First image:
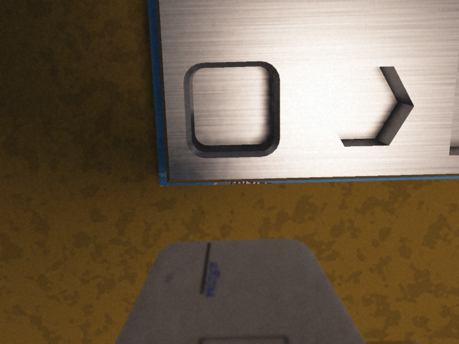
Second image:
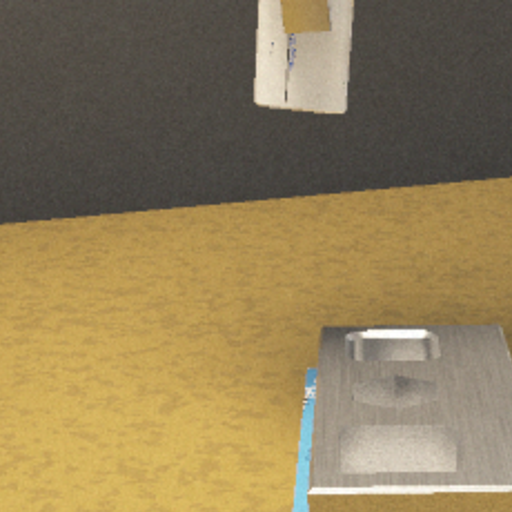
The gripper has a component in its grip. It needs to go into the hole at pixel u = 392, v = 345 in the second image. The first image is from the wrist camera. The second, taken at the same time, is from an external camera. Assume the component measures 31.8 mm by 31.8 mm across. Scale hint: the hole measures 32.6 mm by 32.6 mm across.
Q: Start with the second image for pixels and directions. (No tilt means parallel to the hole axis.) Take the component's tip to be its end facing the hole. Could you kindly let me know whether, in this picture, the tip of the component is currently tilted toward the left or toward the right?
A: The tip is tilted toward the left.

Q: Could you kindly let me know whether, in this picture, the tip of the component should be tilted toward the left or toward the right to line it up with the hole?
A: The tip should be tilted toward the right.
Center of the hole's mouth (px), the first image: x=232, y=111
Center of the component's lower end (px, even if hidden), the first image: x=236, y=314
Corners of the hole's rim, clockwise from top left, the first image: x=187, y=68, x=274, y=66, x=275, y=151, x=192, y=153
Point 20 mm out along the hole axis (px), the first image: x=232, y=117
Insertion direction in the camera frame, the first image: [0.00, -0.24, 0.97]
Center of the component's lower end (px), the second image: x=301, y=103
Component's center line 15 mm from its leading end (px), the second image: x=303, y=59
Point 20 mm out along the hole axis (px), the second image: x=391, y=294
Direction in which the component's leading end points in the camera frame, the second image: [-0.10, 0.89, 0.45]
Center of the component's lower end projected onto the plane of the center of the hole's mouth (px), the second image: x=309, y=345
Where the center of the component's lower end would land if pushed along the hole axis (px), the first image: x=233, y=191

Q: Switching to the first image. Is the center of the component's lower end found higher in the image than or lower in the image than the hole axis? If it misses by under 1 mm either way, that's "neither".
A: Lower
